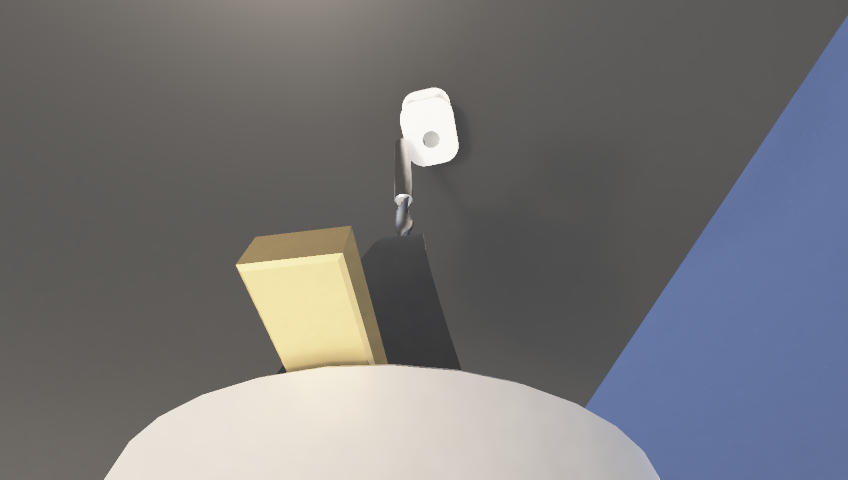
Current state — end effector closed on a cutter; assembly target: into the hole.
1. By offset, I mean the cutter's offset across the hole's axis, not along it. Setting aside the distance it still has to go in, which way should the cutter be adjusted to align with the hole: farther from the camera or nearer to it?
Nearer

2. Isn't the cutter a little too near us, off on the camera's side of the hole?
No

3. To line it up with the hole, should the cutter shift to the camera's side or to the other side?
the camera's side

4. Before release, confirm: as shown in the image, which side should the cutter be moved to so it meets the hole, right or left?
Right

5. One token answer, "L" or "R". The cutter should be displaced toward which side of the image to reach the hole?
R

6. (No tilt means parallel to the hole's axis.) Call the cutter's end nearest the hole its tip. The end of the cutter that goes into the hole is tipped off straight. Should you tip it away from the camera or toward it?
away

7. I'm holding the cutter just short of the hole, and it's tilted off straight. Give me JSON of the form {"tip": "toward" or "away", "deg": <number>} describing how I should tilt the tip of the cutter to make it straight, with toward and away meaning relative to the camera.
{"tip": "away", "deg": 15.4}

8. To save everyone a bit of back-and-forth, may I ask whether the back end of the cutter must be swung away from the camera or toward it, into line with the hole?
Toward

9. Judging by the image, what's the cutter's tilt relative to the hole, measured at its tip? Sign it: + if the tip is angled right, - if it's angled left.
-3.2°
